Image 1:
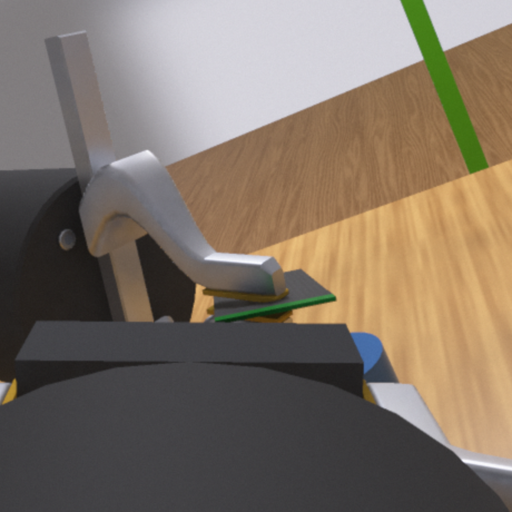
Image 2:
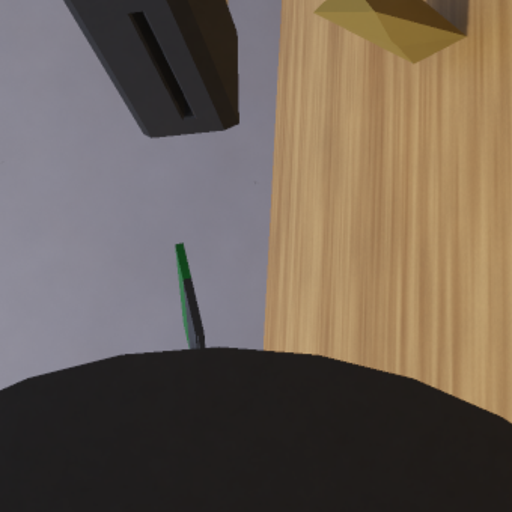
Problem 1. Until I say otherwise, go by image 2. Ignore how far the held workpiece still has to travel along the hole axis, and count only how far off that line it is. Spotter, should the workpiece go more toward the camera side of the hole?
Yes

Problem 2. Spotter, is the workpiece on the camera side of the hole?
No

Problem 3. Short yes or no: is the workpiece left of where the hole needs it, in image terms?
No

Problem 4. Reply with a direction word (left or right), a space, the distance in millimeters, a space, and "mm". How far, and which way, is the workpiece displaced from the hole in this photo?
right 2.5 mm

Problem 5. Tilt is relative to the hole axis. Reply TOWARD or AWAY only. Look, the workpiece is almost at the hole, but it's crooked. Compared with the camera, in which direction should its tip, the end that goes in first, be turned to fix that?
TOWARD

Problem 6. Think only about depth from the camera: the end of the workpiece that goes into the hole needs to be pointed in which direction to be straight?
Toward the camera

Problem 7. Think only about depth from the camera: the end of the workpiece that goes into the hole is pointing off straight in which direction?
Away from the camera

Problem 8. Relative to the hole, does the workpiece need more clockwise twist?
No.

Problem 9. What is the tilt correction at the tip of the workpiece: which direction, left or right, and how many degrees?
Right, 12°

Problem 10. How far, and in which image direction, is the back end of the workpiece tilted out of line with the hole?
12° to the right

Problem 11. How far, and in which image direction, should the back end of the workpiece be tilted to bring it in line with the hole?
12° to the left
